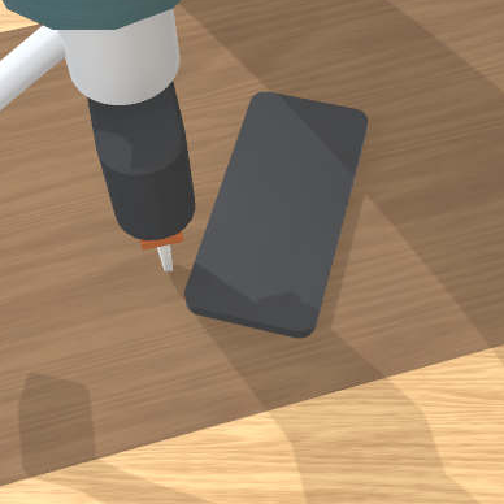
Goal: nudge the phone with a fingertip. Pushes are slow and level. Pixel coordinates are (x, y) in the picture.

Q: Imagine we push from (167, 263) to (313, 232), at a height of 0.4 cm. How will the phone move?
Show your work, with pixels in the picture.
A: In the picture, it goes mostly right.
The center of mass is at (281, 206).
The push's line passes below the center of mass.
Pushing right, below the center of mass, turns it counterclockwise.
Answer: It slides, and turns counterclockwise by about 35° (seen from above).
